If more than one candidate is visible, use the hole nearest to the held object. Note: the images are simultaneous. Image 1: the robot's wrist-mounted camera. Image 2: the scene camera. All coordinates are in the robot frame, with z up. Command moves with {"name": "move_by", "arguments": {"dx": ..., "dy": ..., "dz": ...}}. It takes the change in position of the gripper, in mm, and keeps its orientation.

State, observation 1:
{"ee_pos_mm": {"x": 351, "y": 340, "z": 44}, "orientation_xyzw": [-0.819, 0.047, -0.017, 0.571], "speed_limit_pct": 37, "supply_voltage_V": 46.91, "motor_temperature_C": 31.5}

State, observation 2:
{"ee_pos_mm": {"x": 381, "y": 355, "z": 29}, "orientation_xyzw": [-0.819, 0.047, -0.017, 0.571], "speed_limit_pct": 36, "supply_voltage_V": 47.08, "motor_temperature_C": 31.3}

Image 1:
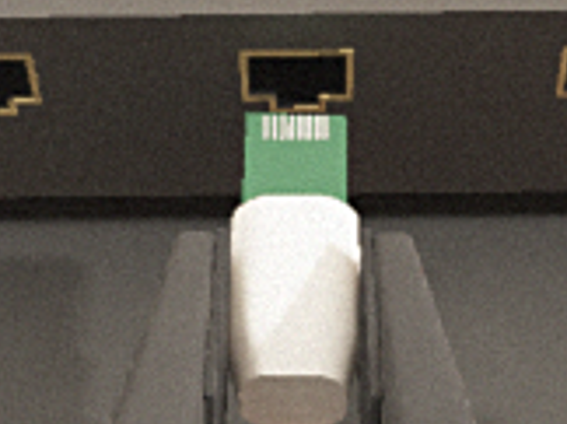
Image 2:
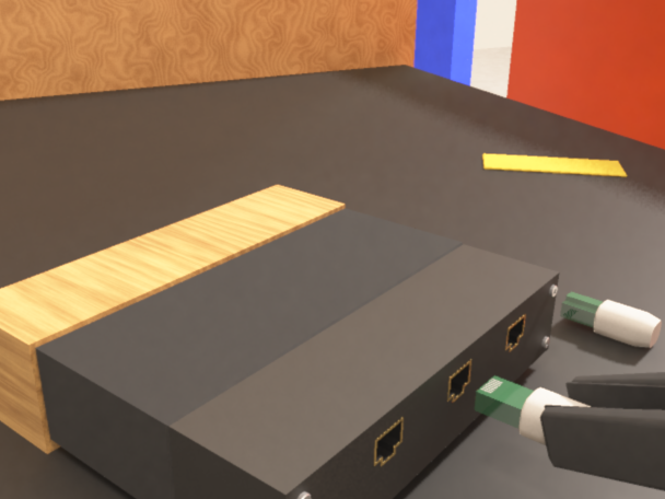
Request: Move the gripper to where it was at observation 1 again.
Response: {"name": "move_by", "arguments": {"dx": -30, "dy": -15, "dz": 15}}
